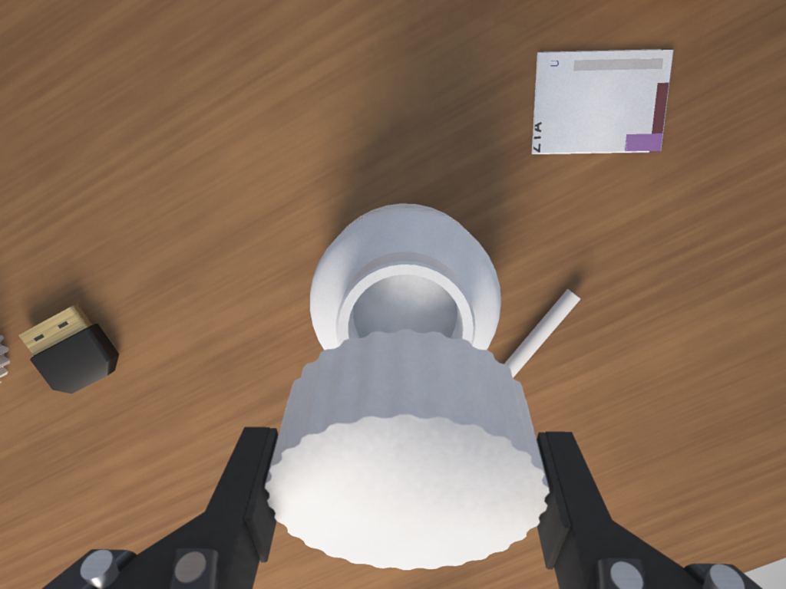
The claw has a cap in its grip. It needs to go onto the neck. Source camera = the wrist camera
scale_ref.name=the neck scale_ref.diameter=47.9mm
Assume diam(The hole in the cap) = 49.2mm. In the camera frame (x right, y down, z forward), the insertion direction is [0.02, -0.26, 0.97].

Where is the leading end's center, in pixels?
(406, 418)

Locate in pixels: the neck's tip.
(405, 330)

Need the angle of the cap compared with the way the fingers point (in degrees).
0°

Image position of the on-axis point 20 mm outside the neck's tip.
(405, 352)

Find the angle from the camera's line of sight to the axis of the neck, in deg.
19°

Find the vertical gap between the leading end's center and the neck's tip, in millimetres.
54.1 mm

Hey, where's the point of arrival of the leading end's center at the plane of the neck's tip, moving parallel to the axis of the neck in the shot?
(405, 337)

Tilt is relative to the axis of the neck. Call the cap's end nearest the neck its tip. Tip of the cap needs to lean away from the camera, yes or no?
Yes

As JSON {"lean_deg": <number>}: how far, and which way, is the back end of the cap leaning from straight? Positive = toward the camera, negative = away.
{"lean_deg": -21}

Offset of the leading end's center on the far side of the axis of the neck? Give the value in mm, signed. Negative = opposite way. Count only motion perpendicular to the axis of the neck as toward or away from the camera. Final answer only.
2.6

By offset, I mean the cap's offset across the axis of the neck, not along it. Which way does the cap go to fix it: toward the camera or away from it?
Toward the camera, 2.6 mm.

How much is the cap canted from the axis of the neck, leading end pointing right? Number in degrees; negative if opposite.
1
